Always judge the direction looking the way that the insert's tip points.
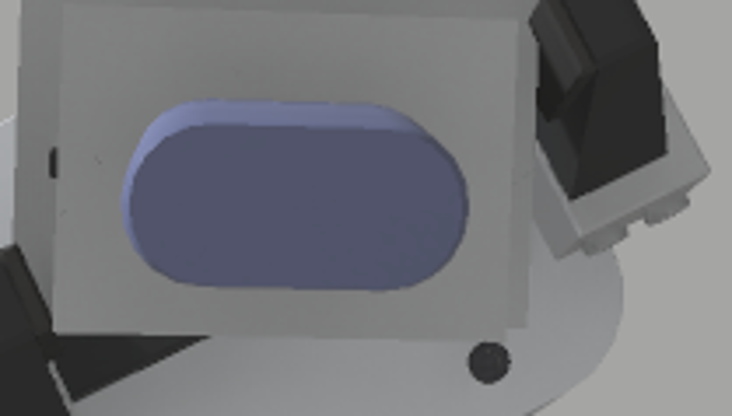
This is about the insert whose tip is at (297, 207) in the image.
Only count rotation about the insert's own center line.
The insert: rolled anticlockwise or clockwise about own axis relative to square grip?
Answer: anticlockwise

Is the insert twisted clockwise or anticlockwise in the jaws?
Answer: anticlockwise

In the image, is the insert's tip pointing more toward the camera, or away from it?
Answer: toward
